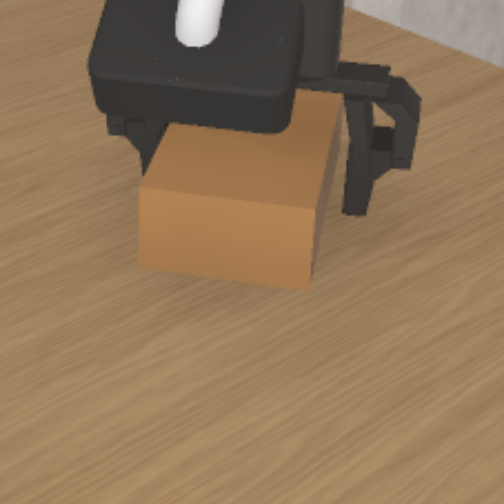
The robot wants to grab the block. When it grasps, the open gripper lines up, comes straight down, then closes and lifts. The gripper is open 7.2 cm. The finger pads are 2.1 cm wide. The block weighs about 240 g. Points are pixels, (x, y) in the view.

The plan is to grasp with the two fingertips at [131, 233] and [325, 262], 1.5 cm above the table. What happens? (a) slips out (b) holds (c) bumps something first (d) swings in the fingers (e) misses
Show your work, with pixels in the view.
Way in: clear.
The fingers overlap it by 2.0 cm from their tips.
Width at the pads: 6.4 cm
Once gripped, the pads press on it head-on.
Weight: about 240 g
Center of mass: [249, 164], 5.6 cm horizontally from the middle of where it's gripped
The pads can hold that.
Answer: b
